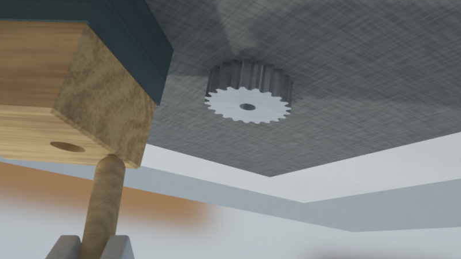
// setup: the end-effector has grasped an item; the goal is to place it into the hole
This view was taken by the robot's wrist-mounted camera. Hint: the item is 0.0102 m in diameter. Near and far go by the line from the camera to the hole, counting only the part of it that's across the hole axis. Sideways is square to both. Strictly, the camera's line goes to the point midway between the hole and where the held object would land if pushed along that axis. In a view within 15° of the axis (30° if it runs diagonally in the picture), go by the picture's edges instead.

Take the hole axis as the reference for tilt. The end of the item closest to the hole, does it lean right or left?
It leans left.
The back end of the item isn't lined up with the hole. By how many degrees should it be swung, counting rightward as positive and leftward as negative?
-6°
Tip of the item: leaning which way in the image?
Left
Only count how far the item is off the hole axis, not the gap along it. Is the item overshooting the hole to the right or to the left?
right
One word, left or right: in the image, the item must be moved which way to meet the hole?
left
